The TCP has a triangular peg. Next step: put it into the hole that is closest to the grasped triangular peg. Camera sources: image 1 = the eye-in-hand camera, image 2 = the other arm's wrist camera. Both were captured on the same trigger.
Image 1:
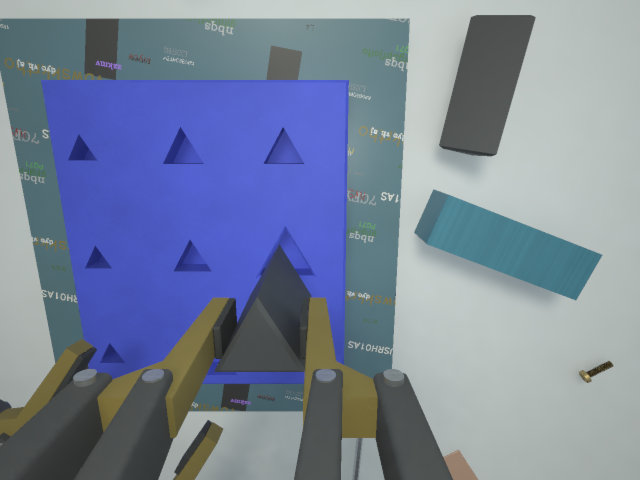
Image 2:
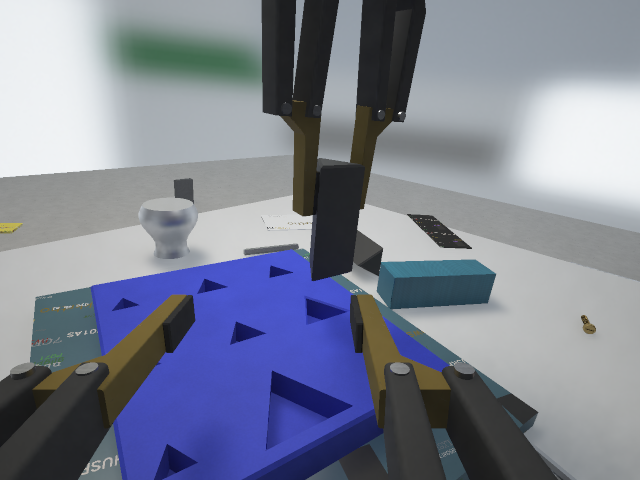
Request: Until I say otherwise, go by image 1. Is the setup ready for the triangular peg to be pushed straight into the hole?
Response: Yes. It's lined up and straight, so push it straight in.
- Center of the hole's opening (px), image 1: [286, 260]
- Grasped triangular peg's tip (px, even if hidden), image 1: [280, 277]
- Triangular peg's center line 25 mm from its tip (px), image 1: [274, 299]
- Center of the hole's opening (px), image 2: [320, 309]
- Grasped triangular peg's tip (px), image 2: [324, 271]
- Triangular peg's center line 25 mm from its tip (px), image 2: [328, 231]
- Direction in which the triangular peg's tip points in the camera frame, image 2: [-0.08, 0.93, 0.37]
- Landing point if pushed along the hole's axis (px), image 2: [320, 309]
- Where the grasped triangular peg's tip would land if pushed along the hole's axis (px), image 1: [285, 261]
